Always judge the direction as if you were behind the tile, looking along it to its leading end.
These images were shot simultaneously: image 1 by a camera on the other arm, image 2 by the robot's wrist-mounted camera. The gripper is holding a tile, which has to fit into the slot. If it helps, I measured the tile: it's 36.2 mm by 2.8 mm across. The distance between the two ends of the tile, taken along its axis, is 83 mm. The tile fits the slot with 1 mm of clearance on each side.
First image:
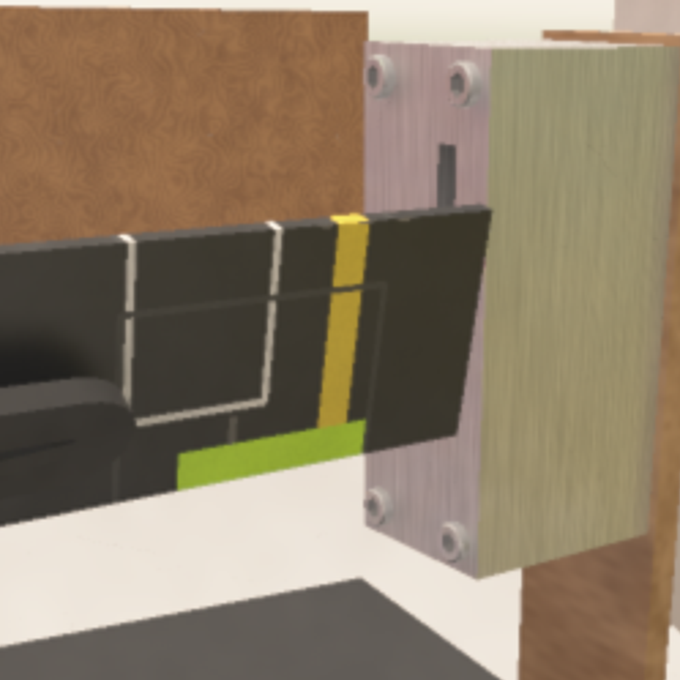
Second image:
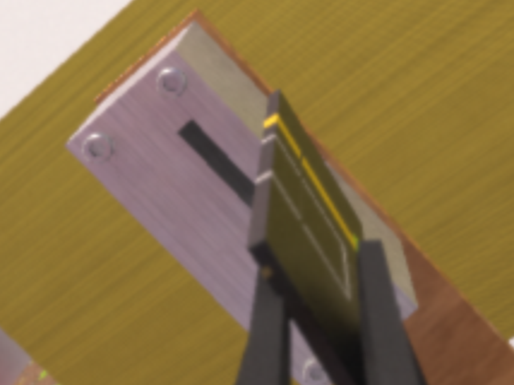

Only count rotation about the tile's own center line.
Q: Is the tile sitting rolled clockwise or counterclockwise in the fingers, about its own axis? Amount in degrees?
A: Counterclockwise, 27 degrees
